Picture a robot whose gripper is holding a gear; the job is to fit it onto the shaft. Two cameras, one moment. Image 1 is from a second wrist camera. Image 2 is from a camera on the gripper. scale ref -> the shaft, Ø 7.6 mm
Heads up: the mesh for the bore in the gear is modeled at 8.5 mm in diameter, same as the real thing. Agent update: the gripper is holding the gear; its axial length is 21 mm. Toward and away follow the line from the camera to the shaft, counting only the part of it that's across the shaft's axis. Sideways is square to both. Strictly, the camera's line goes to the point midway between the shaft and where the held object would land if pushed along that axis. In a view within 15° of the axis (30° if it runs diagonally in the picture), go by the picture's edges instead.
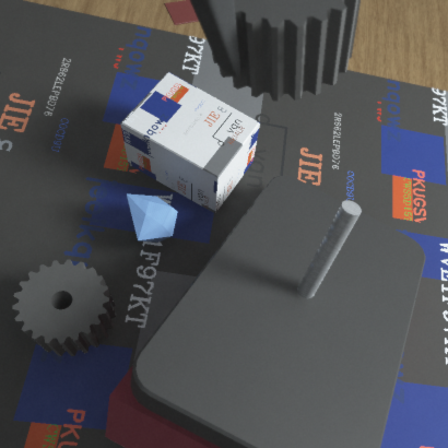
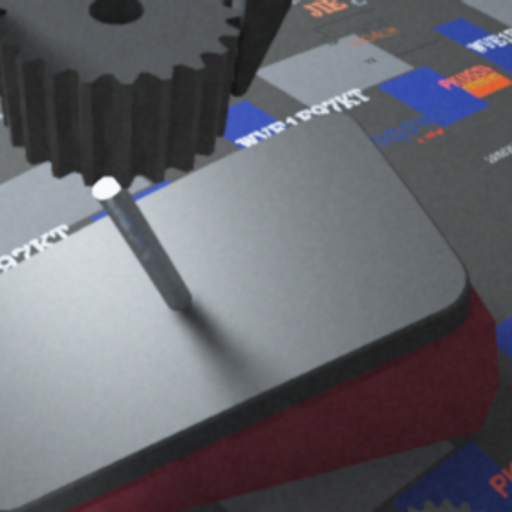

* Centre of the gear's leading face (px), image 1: (282, 47)
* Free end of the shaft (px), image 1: (351, 207)
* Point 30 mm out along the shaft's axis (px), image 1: (390, 136)
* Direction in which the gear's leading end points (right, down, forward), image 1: [-0.02, 0.39, 0.92]
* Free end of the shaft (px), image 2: (107, 186)
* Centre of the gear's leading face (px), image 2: (115, 110)
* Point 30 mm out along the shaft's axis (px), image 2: (49, 98)
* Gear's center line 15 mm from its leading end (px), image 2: (116, 41)
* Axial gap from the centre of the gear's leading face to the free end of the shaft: 44 mm
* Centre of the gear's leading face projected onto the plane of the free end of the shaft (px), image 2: (203, 264)
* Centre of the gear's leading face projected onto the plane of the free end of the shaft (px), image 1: (242, 175)
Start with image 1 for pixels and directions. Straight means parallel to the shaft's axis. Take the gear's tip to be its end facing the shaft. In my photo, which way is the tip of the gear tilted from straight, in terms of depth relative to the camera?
Away from the camera
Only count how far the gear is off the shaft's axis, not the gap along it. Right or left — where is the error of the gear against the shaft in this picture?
Left
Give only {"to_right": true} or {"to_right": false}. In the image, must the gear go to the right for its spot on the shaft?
{"to_right": true}
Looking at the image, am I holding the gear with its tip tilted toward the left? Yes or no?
No
